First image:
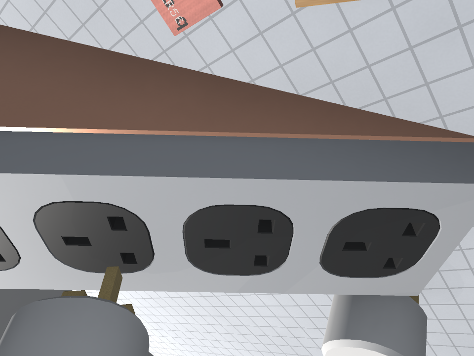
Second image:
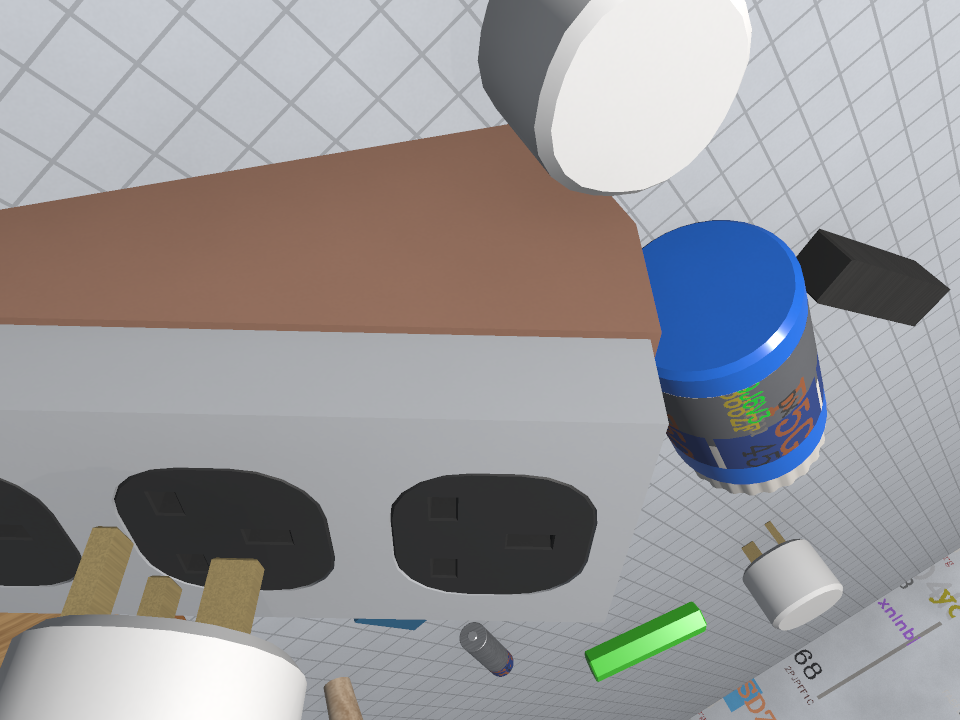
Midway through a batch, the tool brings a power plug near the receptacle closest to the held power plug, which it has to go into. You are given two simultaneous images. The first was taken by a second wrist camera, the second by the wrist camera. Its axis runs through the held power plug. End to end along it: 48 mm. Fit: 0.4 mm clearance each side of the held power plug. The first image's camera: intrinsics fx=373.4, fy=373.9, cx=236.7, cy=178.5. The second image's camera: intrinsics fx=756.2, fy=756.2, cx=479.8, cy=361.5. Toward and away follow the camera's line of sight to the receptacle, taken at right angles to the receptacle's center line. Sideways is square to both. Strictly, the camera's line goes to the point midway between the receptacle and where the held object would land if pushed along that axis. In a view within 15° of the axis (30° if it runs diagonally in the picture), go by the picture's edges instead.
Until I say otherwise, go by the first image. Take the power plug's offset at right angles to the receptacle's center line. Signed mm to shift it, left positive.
4.8 mm

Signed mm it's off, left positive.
-4.8 mm

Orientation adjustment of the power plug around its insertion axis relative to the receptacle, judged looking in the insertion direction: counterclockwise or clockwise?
clockwise

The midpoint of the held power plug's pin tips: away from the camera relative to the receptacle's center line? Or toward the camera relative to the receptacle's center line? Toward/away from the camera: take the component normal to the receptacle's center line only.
Away

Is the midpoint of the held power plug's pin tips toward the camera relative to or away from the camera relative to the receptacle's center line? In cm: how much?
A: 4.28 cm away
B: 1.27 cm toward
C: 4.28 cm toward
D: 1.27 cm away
D

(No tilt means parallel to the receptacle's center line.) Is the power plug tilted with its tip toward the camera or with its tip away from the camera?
It's tilted 9° with its tip away from the camera.
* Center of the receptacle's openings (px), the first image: (97, 241)
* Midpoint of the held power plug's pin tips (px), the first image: (96, 292)
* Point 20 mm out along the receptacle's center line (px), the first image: (81, 292)
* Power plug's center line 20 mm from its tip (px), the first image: (80, 344)
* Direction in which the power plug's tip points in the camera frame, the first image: [-0.04, -0.60, 0.80]
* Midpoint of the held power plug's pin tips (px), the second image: (196, 560)
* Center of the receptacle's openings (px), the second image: (229, 536)
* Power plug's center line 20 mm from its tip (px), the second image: (162, 683)
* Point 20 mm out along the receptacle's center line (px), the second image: (202, 635)
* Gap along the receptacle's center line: 1.28 cm
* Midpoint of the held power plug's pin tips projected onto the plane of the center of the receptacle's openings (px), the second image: (214, 497)
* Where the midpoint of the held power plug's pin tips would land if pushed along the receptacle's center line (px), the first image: (105, 261)

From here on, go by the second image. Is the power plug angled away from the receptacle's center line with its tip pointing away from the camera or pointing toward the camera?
Toward

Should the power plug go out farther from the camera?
Yes

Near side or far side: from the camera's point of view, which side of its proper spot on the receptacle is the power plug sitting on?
Near side
